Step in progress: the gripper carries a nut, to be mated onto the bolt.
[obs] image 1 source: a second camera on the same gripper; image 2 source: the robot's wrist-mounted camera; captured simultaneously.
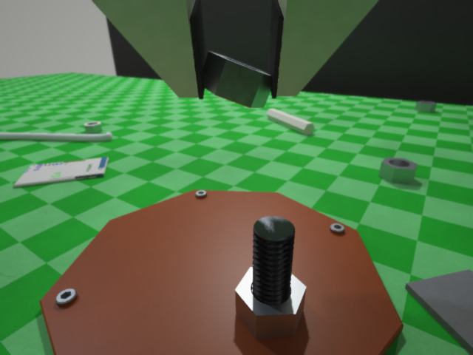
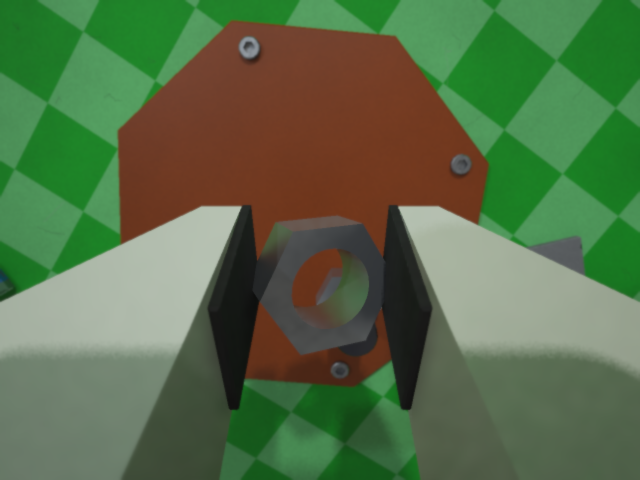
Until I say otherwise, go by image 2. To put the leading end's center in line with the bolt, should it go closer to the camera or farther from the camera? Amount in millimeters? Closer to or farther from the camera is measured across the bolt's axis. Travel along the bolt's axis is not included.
Farther, 24 mm
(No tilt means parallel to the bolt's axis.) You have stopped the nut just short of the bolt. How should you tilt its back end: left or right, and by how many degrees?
Left, 21°
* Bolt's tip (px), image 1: (274, 226)
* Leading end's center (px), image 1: (231, 96)
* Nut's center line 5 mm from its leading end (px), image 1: (238, 78)
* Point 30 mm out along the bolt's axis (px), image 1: (280, 93)
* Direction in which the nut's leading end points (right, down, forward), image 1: [-0.34, 0.86, 0.37]
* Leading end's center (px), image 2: (309, 272)
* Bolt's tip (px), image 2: (356, 337)
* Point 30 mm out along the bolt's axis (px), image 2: (374, 431)
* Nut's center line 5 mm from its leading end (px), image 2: (321, 281)
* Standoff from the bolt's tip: 26 mm
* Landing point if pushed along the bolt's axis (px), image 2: (312, 235)
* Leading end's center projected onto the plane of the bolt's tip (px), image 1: (233, 182)
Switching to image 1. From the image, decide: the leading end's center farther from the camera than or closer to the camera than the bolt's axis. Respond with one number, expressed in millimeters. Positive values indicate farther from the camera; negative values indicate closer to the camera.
23
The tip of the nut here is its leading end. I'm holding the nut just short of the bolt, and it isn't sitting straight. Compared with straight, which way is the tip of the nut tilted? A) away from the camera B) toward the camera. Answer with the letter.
B
